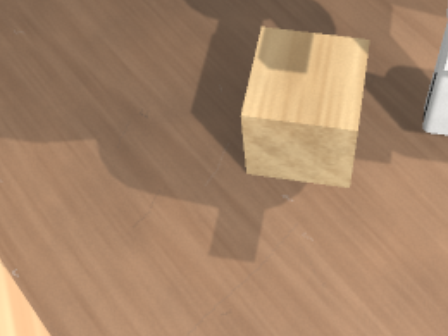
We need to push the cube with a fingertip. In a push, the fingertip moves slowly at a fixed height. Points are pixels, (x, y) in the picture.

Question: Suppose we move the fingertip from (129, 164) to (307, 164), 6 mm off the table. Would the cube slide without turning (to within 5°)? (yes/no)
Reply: no
